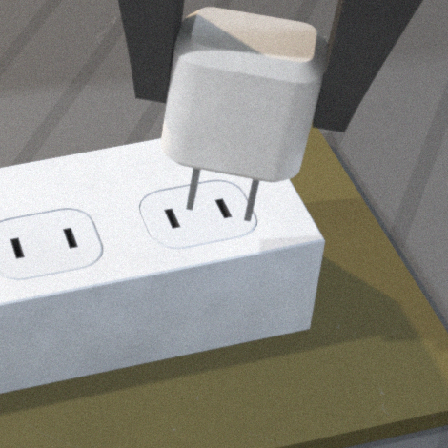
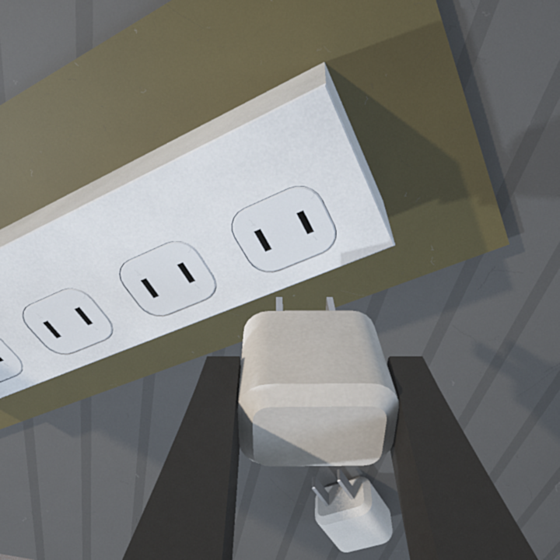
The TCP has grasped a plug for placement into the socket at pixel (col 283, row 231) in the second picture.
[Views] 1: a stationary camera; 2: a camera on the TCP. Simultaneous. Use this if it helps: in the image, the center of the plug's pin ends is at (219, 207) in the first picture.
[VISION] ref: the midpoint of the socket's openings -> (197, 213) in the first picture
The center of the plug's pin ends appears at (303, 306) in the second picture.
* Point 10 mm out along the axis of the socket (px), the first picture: (200, 181)
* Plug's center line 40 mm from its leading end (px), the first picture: (250, 52)
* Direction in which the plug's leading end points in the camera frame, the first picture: [-0.05, 0.72, 0.69]
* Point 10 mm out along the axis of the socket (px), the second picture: (281, 249)
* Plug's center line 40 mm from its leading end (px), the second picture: (316, 420)
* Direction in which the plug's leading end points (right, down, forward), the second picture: [-0.02, -0.48, 0.88]
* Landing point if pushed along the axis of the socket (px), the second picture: (305, 276)
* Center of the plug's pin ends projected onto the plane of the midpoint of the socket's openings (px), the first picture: (215, 256)
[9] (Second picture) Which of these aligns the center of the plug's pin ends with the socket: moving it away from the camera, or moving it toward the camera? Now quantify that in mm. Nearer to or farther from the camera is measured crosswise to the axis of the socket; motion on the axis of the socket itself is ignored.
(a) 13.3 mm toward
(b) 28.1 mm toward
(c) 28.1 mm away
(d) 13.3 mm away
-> a
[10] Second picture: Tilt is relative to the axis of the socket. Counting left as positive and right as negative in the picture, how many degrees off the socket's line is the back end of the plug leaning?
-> -4.5°
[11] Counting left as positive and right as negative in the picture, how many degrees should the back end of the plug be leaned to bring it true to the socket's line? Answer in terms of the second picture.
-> 4.5°
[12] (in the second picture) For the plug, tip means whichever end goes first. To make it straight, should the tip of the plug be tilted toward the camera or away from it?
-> The tip should be tilted 3.3° toward the camera.
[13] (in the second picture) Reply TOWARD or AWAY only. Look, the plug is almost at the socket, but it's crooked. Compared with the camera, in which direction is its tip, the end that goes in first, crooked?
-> AWAY
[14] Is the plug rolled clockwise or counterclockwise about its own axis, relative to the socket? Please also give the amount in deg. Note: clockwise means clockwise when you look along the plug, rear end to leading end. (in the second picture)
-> Clockwise, 26.9°
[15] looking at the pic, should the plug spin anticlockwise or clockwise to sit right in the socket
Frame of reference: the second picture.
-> anticlockwise
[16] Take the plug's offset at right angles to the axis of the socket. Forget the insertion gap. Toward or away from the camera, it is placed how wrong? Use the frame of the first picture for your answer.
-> Too much toward the camera
